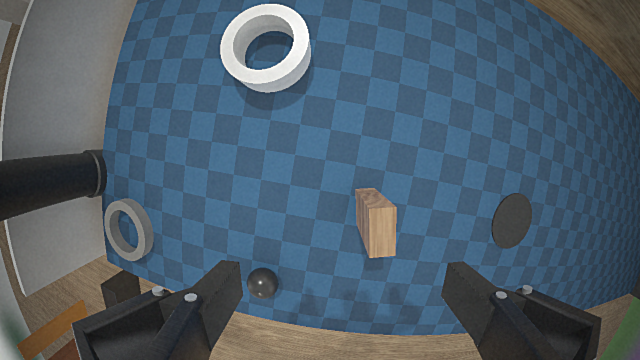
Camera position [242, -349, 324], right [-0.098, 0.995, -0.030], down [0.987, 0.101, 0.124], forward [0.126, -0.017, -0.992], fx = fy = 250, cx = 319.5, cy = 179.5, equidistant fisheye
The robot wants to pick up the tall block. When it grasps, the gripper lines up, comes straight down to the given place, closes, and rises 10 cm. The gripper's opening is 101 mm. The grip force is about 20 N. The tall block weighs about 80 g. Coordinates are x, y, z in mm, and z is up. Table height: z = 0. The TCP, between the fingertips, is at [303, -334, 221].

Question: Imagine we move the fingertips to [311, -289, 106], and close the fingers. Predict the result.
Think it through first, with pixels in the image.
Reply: Open fingertips: [329, 231] and [433, 230]
Their height above the table: 106 mm
Way in: clear.
The fingers overlap it by 5 mm from their tips.
Width at the pads: 25 mm
Once gripped, the pads press on it head-on.
Weight: about 80 g
Center of mass: [372, 217], 1 mm horizontally from the middle of where it's gripped
The pads can hold that.
Answer: It's held firmly, and lifts cleanly.

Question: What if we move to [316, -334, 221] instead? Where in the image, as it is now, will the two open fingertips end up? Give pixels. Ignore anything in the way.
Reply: [242, 301] and [437, 301]

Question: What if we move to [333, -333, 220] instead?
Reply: [245, 324] and [430, 324]

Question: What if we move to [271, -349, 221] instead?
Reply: [211, 213] and [431, 218]

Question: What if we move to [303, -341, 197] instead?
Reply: [242, 257] and [417, 260]
